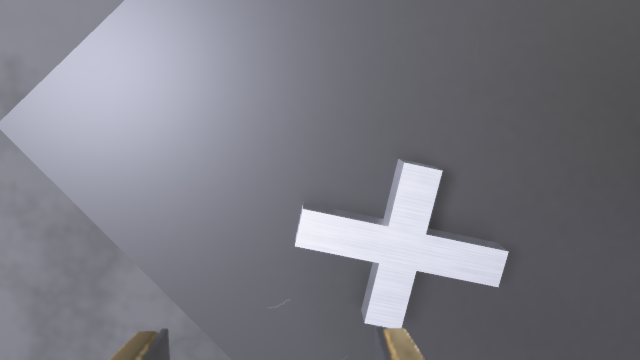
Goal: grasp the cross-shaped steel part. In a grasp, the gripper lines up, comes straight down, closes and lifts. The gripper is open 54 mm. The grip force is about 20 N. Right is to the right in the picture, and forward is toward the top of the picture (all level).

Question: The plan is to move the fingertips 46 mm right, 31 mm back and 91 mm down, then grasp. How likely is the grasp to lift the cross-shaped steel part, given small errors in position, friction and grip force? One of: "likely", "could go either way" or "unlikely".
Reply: could go either way

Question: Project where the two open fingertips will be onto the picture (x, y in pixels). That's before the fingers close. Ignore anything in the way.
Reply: (328, 313) and (444, 311)

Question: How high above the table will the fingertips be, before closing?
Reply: 13 mm

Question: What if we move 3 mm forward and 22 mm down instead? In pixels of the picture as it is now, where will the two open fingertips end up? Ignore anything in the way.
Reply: (190, 308) and (365, 306)
